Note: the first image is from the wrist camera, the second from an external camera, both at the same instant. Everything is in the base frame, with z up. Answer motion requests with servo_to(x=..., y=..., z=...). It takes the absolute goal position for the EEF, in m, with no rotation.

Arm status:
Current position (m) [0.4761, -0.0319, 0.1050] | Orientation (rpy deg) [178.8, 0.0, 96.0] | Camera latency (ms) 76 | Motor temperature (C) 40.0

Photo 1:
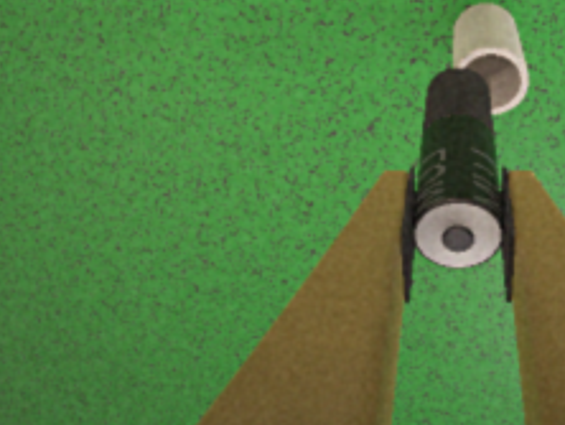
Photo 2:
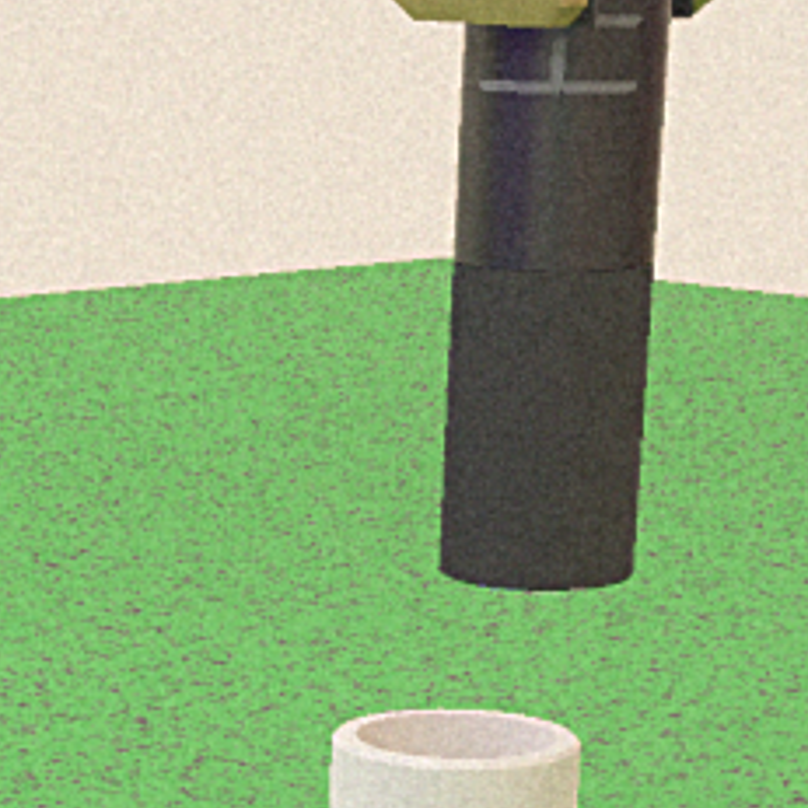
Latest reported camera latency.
76 ms
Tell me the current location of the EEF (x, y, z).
[0.4761, -0.0319, 0.1050]
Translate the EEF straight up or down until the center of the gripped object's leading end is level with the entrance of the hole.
servo_to(x=0.4761, y=-0.0319, z=0.0942)
